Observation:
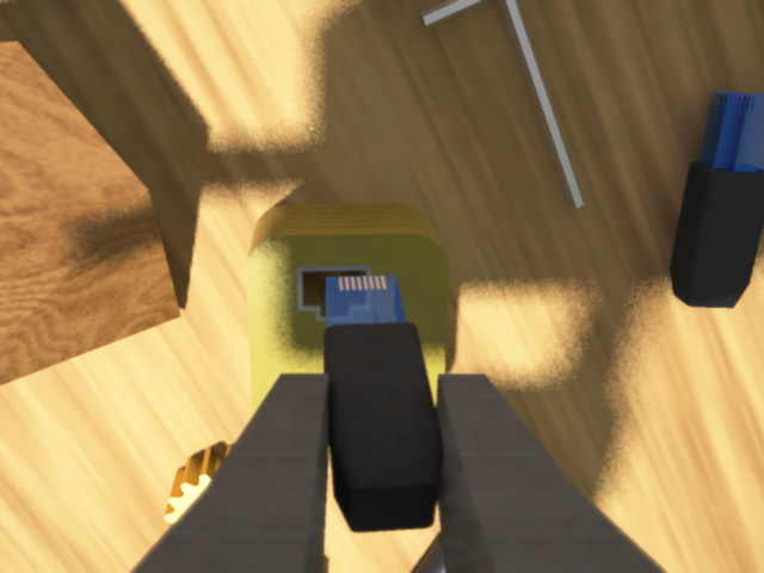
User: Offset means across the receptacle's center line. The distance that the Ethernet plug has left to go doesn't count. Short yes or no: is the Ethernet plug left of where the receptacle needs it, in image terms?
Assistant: No
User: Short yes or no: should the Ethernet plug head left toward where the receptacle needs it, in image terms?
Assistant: Yes
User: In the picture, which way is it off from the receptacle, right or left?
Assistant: right
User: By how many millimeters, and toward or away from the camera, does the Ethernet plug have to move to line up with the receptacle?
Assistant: 4.7 mm away from the camera.
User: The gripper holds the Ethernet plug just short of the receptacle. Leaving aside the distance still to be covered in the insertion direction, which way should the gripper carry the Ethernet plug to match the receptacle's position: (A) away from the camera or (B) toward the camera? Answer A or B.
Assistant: A
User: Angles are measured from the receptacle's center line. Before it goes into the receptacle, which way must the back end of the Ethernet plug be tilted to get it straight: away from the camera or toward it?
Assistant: The back end must be tilted 17° toward the camera.
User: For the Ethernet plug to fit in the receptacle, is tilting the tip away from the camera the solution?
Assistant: Yes
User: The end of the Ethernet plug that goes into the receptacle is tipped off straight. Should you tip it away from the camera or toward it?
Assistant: away
